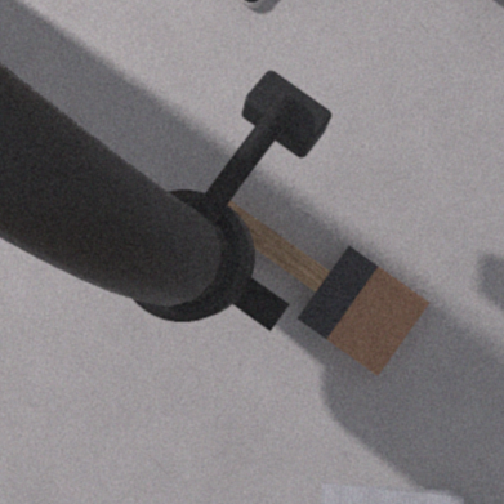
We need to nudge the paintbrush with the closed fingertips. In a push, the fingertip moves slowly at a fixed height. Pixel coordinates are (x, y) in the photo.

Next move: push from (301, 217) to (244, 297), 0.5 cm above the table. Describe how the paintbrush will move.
It slides, and turns counterclockwise by about 40° (seen from above).
